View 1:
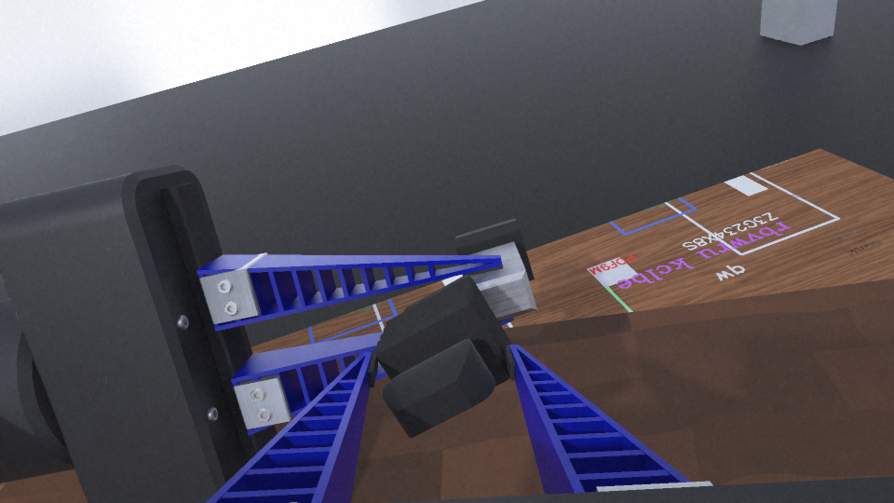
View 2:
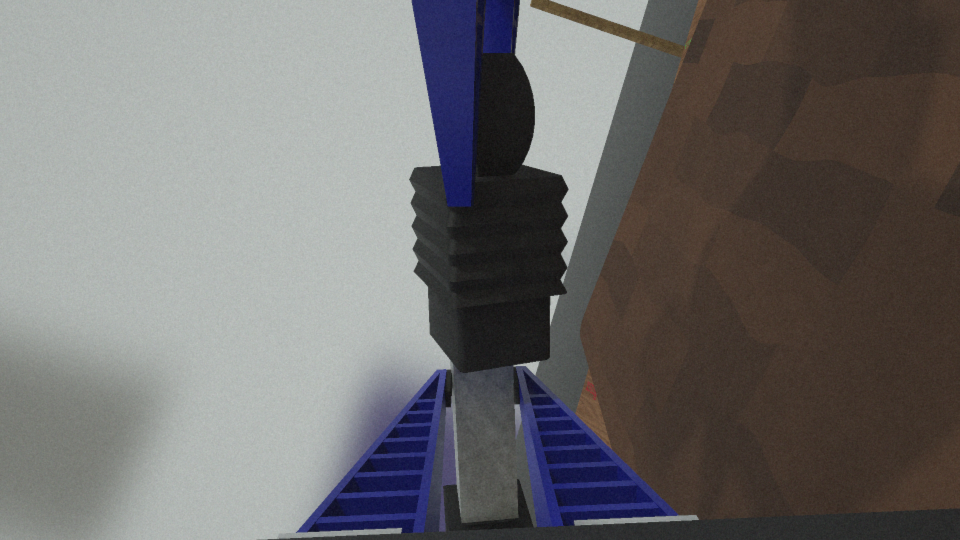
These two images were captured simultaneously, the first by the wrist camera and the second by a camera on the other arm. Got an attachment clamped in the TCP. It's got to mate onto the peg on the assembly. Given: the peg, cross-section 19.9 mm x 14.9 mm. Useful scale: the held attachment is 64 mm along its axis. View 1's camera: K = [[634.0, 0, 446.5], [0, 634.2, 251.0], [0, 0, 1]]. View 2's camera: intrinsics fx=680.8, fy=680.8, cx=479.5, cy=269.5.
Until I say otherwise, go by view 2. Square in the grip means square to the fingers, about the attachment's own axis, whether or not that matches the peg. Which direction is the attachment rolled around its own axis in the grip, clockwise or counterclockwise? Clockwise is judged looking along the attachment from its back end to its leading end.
Counterclockwise

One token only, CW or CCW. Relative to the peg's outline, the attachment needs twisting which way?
CW

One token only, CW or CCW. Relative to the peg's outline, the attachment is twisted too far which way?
CCW

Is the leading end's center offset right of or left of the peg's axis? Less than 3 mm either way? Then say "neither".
neither

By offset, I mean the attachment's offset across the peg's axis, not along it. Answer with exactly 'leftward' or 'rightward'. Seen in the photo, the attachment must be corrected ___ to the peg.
leftward

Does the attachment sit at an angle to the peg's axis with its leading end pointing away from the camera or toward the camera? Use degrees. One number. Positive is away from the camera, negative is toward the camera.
3

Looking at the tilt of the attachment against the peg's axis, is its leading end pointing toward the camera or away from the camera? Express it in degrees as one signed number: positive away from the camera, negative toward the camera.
3

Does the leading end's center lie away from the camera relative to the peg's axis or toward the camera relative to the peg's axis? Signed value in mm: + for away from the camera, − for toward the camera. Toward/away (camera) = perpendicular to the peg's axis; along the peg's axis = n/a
-19

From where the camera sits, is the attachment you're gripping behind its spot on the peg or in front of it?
In front

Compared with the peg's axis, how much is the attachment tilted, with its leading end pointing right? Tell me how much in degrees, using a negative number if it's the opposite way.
-1

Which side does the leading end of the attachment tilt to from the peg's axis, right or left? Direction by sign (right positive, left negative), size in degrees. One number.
-1

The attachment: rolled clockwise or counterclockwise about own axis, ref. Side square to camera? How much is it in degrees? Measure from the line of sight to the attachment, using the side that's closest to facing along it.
Counterclockwise, 19 degrees
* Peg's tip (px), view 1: (503, 299)
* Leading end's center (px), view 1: (451, 316)
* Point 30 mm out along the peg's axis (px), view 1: (510, 329)
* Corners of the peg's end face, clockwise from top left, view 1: (476, 291), (522, 278), (531, 308), (486, 321)
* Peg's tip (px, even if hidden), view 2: (478, 326)
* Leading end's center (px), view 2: (486, 345)
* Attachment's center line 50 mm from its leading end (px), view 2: (482, 125)
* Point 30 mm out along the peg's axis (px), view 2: (473, 211)
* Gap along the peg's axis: 1 mm
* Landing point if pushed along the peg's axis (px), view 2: (487, 349)
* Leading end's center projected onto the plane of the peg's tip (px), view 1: (451, 315)

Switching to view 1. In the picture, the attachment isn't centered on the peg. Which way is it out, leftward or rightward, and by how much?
Leftward, 18 mm

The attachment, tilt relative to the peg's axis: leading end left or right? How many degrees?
Right, 3 degrees

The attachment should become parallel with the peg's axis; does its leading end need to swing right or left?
Left
